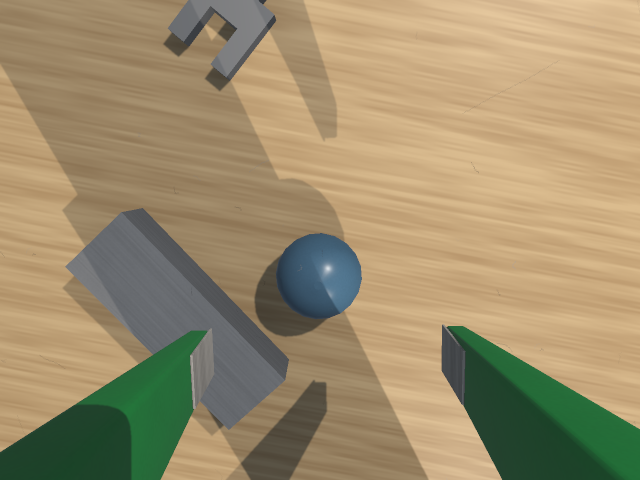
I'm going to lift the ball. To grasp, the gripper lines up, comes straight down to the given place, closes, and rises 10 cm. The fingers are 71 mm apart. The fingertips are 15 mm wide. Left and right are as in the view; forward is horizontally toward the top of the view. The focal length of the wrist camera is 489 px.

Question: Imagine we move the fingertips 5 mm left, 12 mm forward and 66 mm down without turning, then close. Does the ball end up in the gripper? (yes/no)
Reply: yes

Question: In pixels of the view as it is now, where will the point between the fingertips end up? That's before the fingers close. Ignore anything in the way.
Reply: (315, 270)

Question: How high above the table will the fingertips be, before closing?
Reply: 15 mm

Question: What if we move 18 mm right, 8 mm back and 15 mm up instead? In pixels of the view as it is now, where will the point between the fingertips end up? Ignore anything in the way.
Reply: (390, 397)

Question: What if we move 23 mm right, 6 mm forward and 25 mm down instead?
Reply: (390, 307)
